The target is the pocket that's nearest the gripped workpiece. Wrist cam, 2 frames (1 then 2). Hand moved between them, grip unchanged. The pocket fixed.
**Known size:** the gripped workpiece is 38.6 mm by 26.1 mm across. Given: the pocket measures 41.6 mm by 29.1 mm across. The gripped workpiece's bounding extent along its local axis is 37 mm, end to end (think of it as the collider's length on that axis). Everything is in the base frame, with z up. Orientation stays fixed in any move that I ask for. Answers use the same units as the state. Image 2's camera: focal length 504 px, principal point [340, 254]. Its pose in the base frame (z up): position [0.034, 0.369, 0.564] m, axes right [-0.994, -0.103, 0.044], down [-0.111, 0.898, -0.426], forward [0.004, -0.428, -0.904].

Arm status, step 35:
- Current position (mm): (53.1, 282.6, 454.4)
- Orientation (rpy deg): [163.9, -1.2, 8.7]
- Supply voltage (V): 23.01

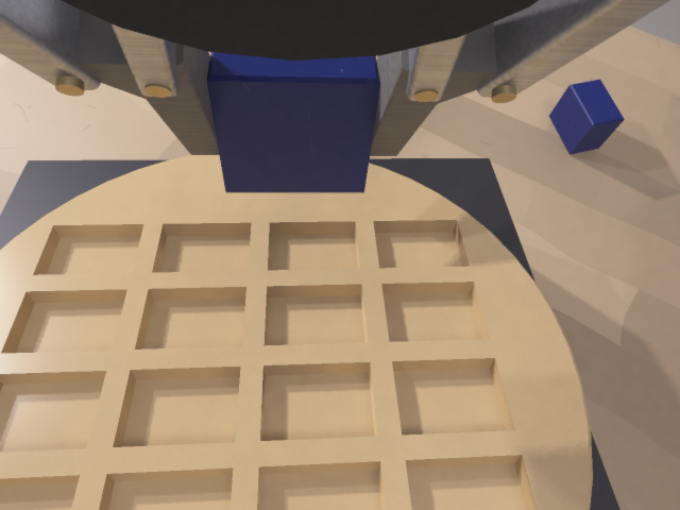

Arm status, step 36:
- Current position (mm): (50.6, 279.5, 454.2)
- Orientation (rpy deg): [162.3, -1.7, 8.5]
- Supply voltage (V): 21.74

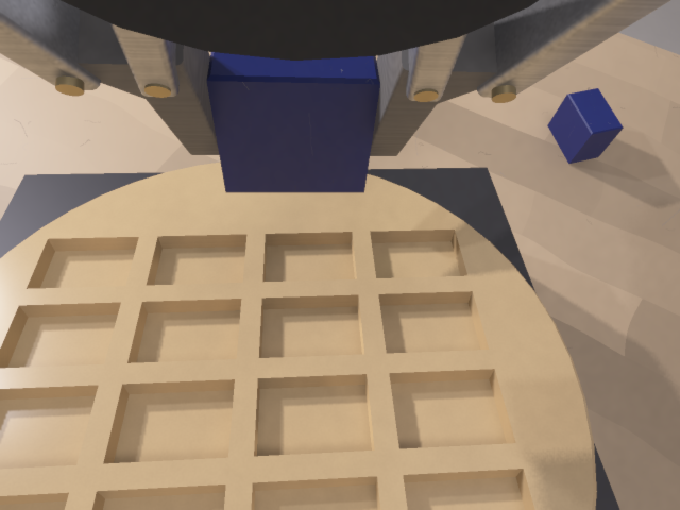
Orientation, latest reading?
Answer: [162.3, -1.7, 8.5]

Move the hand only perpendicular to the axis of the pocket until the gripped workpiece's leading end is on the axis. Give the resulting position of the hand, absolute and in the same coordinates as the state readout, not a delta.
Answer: (46.6, 283.0, 455.3)

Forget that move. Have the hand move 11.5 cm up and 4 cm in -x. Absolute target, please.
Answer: (10.6, 279.5, 569.2)

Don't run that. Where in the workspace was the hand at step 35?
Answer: (53.1, 282.6, 454.4)
